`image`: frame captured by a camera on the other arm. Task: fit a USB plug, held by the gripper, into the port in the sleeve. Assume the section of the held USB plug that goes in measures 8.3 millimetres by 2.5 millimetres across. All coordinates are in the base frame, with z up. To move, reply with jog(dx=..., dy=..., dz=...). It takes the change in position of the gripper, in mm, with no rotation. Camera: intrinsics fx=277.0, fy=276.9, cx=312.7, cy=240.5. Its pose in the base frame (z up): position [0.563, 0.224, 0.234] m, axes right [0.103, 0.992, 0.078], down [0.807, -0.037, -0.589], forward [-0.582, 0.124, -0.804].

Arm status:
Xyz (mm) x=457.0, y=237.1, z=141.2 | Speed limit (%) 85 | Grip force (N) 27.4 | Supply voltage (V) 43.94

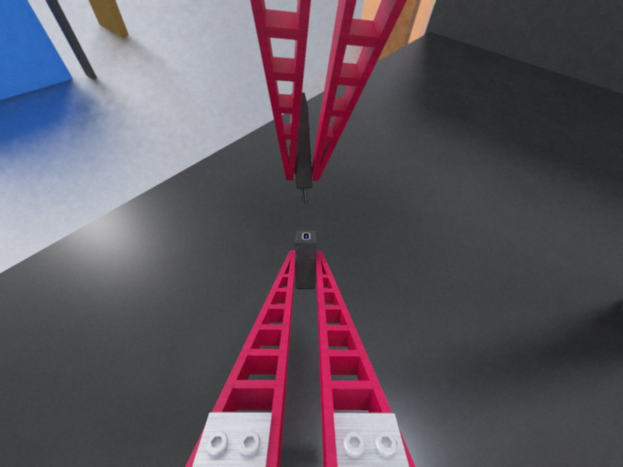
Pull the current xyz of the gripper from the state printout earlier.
x=457.0, y=237.1, z=141.2
